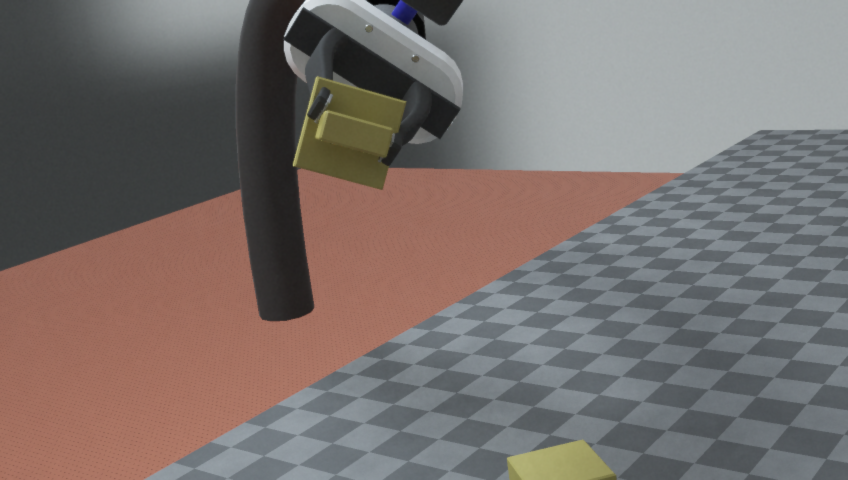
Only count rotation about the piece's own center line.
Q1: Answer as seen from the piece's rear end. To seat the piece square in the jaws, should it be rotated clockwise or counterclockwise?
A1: Counterclockwise

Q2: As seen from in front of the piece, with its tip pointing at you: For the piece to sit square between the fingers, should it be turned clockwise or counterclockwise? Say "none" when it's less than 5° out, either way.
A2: Clockwise

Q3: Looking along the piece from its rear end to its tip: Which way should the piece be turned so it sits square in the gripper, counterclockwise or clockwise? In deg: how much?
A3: Counterclockwise, 17°

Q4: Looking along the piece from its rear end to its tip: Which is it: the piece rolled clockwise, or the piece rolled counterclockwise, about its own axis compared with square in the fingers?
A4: Clockwise
